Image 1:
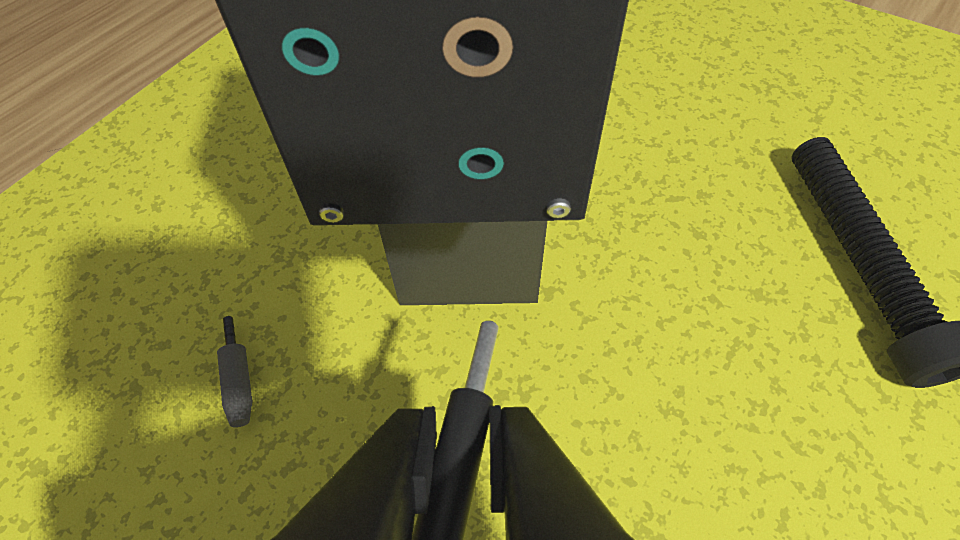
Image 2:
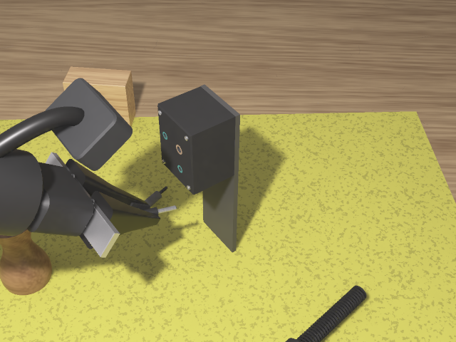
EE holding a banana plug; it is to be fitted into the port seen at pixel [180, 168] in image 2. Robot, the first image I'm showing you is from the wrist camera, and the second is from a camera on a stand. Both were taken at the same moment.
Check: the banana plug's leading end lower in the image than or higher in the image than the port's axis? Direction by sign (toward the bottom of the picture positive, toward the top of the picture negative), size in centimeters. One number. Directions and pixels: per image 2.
+2.9
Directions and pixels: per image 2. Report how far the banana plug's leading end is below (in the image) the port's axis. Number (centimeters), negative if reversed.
+2.9
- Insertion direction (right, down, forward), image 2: [0.81, -0.39, 0.44]
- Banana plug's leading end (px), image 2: (176, 207)
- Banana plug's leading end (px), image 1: (490, 324)
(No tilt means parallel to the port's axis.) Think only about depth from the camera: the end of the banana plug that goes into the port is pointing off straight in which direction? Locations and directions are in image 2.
Toward the camera
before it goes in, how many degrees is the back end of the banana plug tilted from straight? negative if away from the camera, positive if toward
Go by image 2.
-5°
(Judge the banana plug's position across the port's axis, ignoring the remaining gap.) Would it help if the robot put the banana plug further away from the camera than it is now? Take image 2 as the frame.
No
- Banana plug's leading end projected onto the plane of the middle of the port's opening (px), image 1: (489, 296)
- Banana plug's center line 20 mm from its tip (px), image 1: (469, 407)
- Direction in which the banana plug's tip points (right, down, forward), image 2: [0.91, -0.19, 0.36]
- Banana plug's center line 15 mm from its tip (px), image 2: (160, 211)
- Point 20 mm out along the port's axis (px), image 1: (482, 266)
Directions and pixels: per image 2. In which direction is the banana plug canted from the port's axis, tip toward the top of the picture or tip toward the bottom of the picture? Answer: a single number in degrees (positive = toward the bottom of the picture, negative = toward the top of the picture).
+13
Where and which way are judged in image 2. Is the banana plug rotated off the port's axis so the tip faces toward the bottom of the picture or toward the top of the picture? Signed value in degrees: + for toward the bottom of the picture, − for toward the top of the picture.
+13
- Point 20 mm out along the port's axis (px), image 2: (160, 178)
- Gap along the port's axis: 0.7 cm
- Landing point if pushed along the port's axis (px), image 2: (182, 204)
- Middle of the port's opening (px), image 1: (481, 163)
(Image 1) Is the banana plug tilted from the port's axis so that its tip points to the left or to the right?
Right
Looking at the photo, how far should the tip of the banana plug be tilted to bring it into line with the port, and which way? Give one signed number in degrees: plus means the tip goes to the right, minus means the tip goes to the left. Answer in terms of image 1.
-13°
